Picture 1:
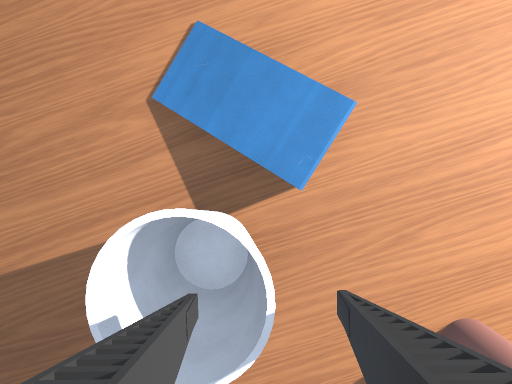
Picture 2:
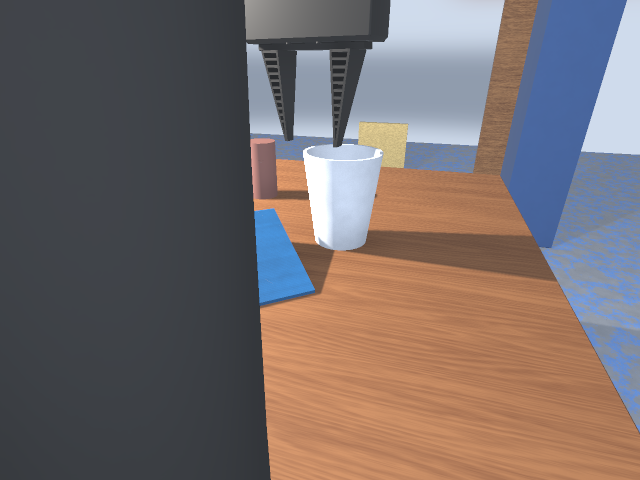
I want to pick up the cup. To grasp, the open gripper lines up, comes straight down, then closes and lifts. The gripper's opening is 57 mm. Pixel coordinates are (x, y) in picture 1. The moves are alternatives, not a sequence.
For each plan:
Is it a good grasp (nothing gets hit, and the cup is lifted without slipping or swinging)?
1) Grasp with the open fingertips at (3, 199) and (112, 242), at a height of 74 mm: No.
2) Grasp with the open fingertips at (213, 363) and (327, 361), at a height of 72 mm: No.
